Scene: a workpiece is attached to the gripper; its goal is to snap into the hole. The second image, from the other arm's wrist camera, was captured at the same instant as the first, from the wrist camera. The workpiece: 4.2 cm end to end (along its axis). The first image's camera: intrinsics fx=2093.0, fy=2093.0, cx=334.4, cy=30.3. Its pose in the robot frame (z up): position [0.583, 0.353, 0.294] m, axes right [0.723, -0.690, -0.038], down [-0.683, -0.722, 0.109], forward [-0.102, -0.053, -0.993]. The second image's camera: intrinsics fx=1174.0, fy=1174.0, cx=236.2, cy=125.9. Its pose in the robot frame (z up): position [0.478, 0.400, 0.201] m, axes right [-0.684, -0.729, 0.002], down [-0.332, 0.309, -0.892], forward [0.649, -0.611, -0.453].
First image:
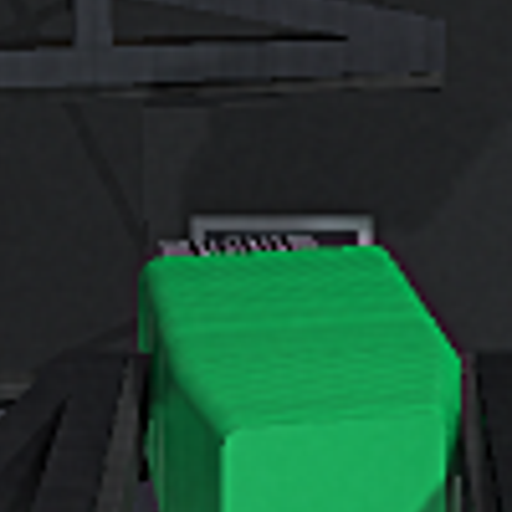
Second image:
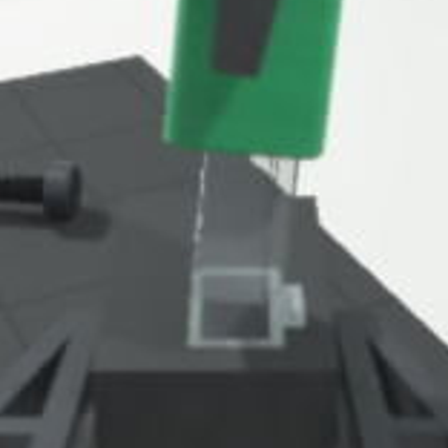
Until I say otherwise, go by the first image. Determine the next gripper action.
Tilt the workpiece's tail end 10° left and 6° up in the image, pivoting on its tip. Move the workpiece 3.4 mm right and 0.9 mm down in the image. Then slide it straight in.
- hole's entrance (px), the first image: (282, 274)
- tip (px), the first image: (236, 278)
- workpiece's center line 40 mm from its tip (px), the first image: (330, 492)
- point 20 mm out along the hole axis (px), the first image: (277, 337)
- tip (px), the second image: (227, 279)
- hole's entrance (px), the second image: (236, 305)
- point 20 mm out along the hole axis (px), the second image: (236, 127)
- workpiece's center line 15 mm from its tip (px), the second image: (242, 131)
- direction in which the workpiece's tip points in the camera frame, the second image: [-0.10, 0.96, 0.24]
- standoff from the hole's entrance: 5.2 mm
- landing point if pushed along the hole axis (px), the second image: (227, 324)
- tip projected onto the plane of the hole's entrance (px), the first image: (239, 264)

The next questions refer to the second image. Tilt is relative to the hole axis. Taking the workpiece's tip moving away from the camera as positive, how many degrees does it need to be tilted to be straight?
10°

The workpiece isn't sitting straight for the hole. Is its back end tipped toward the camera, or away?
Away

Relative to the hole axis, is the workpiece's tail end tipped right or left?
right
